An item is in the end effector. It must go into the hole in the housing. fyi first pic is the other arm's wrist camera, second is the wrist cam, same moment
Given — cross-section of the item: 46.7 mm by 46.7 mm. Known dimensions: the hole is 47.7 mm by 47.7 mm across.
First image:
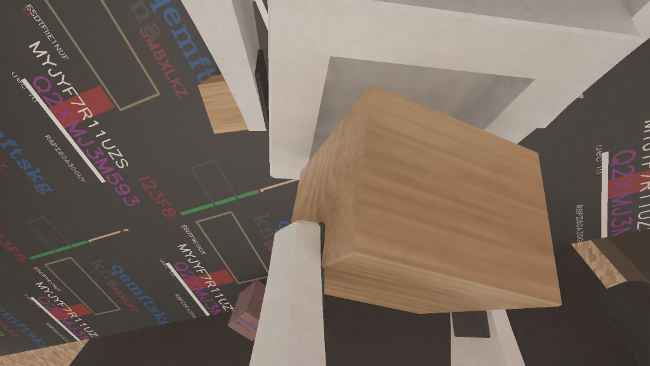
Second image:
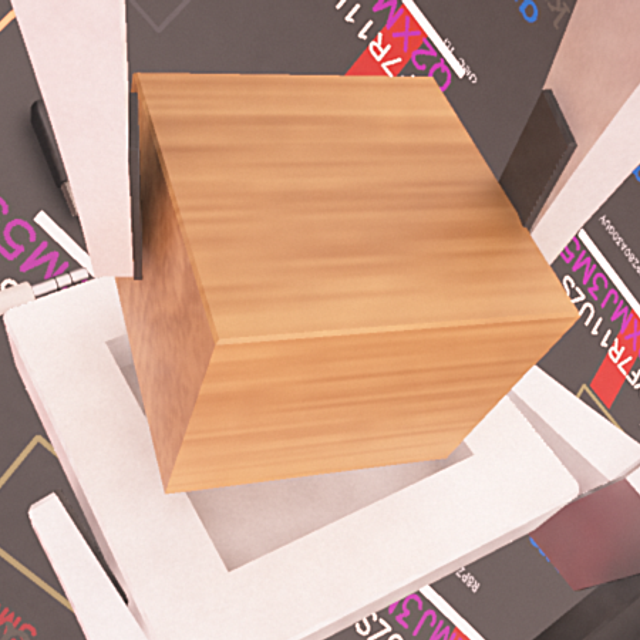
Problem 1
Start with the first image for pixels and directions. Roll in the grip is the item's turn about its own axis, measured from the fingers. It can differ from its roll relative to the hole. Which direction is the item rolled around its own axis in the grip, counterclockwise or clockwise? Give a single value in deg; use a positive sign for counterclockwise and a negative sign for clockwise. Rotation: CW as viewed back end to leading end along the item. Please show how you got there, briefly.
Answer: Across its leading end, its midline runs from [328, 135] to [468, 185]
Square in the fingers, that would run from [336, 128] to [457, 189]
So it's rolled about 11° counterclockwise
Answer: 11
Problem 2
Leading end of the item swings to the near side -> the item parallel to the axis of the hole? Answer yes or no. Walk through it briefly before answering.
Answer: Leading end at [403, 162]
30 mm back along its center line: [398, 266]
If it were straight, that would be at [414, 268]
The difference has a component of 1.3 px to the near side
At about 0.79 px/mm, that's 1.3 / 0.79 = 1.6 mm
Its back end leans asin(1.6 / 30) = 3° that way, so its leading end points to the far side
Answer: yes
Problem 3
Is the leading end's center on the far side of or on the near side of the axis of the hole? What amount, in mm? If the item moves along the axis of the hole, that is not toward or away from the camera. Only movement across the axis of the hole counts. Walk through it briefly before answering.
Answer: The first image: leading end at [403, 162], hole at [400, 128]
The second image: leading end at [269, 354], hole at [283, 396]
Let g be the gap along the axis, d the offset away from the first image's camera, and s the offset to the right in the first image
s ≈ -0.1 mm
In the first image it looks 9.5 mm out along the axis: 0.84 g + 0.55 d = 9.5
In the second image it looks -4.4 mm across the axis (right is positive): -0.93 d - 0.38 s = -4.4
Solving: g = 8.2 mm, d = 4.8 mm
Answer: 4.8 mm to the far side
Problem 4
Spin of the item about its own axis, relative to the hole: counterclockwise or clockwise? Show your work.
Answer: Across its leading end, its midline runs from [328, 135] to [468, 185]
Matched to the hole, that would run from [323, 146] to [480, 177]
So it's rolled about 14° clockwise
Answer: clockwise
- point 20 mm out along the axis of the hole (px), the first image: [407, 193]
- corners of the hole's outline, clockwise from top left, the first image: [330, 56], [535, 78], [441, 171], [308, 162]
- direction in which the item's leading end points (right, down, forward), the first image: [0.14, -0.89, 0.44]
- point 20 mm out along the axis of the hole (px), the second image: [304, 330]
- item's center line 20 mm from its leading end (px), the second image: [305, 273]
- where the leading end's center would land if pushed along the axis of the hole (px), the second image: [262, 380]
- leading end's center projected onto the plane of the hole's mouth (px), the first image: [400, 137]
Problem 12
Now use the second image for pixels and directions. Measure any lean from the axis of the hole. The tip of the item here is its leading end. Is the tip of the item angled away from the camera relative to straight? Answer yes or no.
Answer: no
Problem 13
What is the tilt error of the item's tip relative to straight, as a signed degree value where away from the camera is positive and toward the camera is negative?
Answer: -5°
